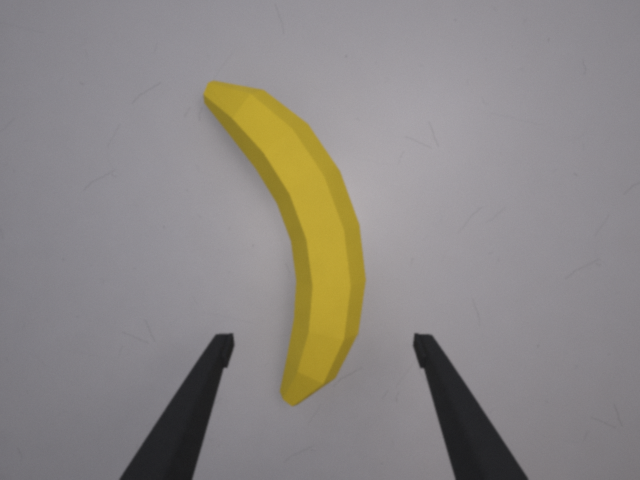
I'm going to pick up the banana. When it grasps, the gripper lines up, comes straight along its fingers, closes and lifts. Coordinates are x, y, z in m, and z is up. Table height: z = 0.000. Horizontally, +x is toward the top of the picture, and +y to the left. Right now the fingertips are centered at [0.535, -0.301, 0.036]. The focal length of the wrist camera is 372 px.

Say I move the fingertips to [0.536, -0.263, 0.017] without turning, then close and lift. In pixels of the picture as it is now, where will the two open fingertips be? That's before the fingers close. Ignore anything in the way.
[169, 324] and [331, 324]

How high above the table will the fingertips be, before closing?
0.017 m

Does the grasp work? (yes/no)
no

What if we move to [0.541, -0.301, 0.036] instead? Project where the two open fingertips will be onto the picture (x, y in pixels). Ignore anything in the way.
[234, 327] and [413, 327]

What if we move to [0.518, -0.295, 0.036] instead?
[222, 374] and [399, 375]
